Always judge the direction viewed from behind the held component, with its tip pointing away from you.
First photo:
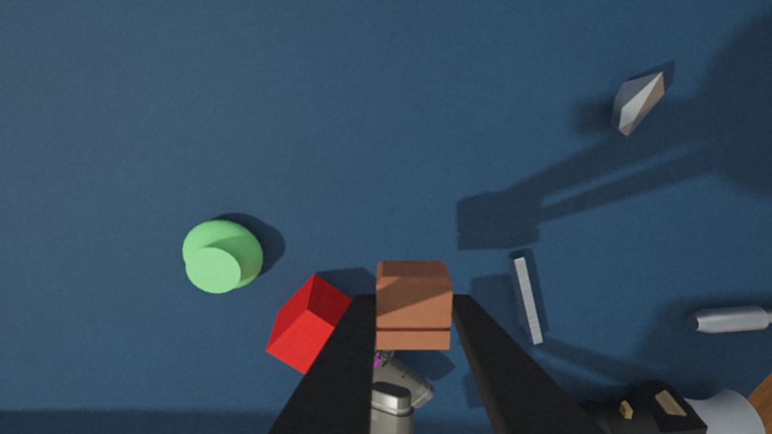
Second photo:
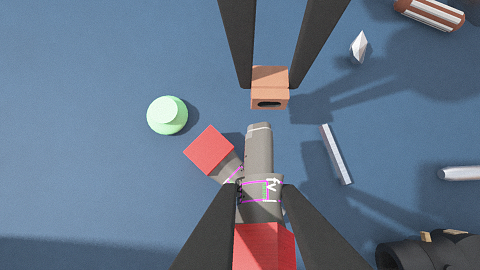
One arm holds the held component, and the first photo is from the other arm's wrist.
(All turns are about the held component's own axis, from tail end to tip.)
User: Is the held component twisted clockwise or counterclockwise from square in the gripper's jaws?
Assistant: counterclockwise
